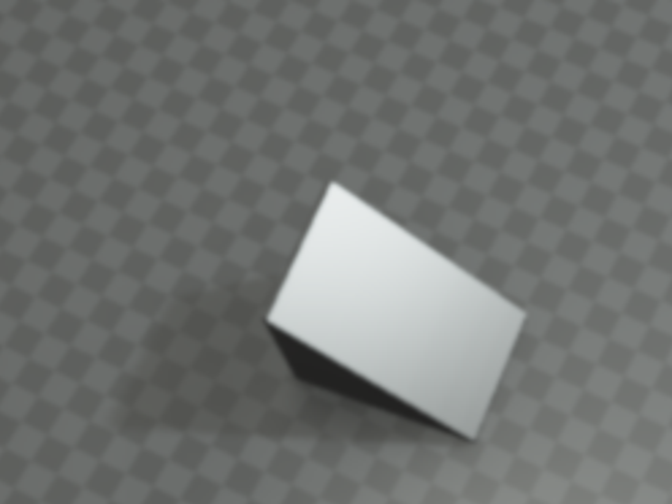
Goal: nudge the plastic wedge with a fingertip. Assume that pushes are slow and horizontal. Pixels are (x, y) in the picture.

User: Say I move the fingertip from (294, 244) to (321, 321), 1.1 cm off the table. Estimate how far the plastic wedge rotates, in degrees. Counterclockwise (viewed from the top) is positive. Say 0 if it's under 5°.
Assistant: 20
